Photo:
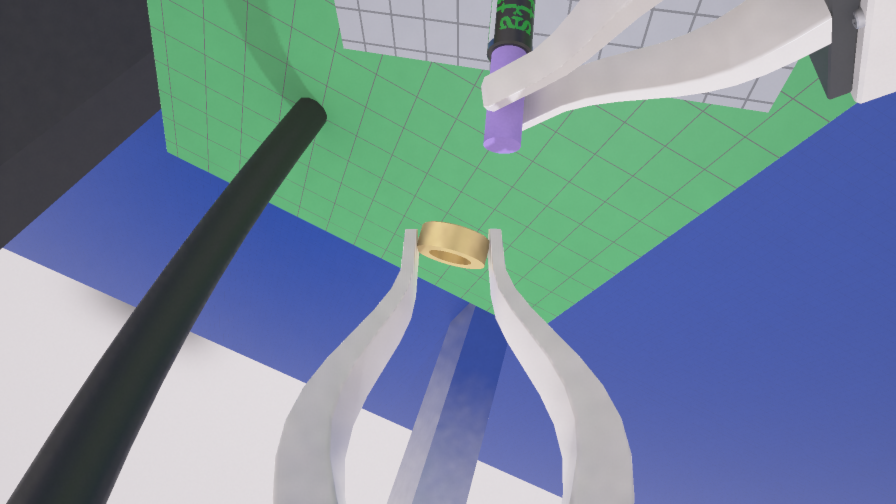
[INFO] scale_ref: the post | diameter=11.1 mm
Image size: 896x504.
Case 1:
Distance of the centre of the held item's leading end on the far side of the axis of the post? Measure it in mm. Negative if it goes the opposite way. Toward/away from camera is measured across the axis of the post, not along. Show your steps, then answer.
Leading end at (456, 234), post at (502, 145)
Gap along the axis ≈ 28.3 mm
Pushed straight on, it lands at (465, 143)
Its miss has a component of 0.7 px farther from the camera
Scale that way ≈ 1.49 px/mm
Offset = 0.7 / 1.49 = 0.5 mm
=> +0.5

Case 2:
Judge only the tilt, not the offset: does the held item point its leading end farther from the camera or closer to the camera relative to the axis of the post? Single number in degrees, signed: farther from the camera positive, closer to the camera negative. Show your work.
If it were straight, the held item would be seen about 75° from end-on
It's seen about 75° from end-on
Its back end leans 75 - 75 = 0°
=> 0

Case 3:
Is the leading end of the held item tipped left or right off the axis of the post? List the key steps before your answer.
Leading end at (456, 234)
10 mm back along its center line: (447, 267)
If it were straight, that would be at (453, 268)
The difference has a component of 5.9 px left
At about 3.56 px/mm, that's 5.9 / 3.56 = 1.7 mm
Its back end leans asin(1.7 / 10) = 10° that way, so its leading end points right
=> Right

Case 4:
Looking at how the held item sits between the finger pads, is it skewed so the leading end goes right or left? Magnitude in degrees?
15° right
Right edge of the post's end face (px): (520, 147)
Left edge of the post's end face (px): (483, 144)
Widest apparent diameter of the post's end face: 37 px
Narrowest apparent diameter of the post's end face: 17 px
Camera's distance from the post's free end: 14.9 cm
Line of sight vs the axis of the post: 64°
